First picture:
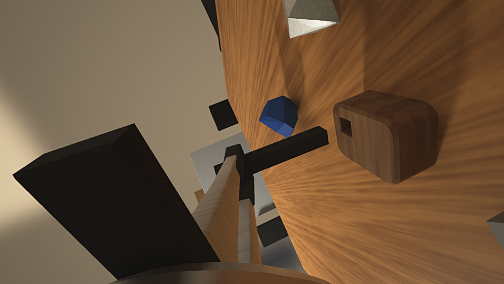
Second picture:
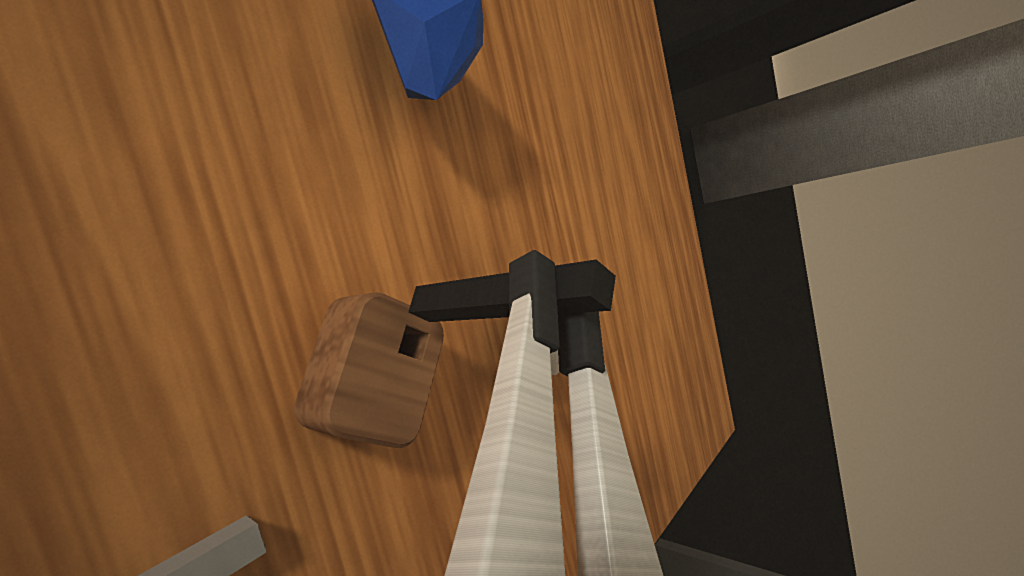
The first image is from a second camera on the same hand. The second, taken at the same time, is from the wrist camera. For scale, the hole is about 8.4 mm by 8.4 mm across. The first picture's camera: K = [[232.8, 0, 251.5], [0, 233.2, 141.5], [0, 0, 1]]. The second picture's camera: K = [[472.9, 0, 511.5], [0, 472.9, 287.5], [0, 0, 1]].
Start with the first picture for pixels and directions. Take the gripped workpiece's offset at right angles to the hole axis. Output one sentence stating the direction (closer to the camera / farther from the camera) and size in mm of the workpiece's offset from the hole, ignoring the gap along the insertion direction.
The workpiece is 11.1 mm farther from the camera.
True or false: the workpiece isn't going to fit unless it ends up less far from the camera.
True
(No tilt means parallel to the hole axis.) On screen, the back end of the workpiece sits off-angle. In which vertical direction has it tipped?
Up
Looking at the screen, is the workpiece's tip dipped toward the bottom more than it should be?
Yes
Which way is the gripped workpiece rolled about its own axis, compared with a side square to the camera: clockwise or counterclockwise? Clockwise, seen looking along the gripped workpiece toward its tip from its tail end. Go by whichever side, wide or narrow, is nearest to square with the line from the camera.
Clockwise
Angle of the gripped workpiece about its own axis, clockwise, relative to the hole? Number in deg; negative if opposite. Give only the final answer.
1
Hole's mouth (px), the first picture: (345, 126)
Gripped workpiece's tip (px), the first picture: (323, 134)
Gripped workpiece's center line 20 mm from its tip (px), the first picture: (289, 148)
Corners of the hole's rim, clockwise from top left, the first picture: (338, 116), (350, 121), (352, 137), (341, 131)
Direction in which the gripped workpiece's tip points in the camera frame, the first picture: [0.93, -0.35, 0.14]
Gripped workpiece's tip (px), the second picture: (422, 304)
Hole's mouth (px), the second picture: (414, 343)
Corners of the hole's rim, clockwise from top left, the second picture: (406, 325), (429, 334), (421, 360), (398, 352)
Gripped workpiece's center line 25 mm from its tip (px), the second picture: (484, 297)
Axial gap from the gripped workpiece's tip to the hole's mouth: 6.7 mm
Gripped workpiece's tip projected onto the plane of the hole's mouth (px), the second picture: (409, 305)
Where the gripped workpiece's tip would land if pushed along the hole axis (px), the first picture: (334, 129)
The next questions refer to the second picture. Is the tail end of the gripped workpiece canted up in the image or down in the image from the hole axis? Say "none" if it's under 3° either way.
none
